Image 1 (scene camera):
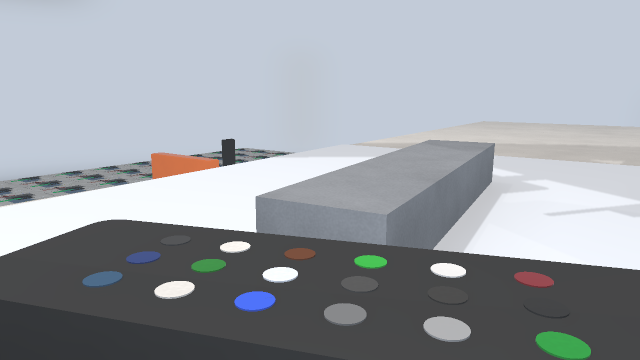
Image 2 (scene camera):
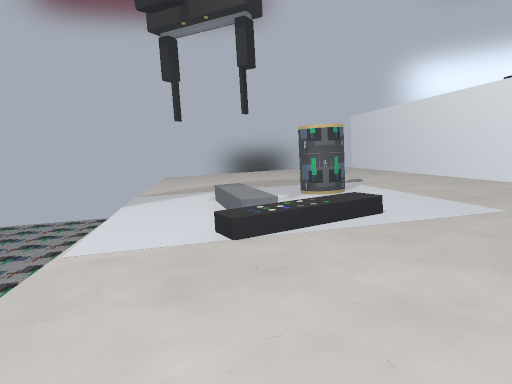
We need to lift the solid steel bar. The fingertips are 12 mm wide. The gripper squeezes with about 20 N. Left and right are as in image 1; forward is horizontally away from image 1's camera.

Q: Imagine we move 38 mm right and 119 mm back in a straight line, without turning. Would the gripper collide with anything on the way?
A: No
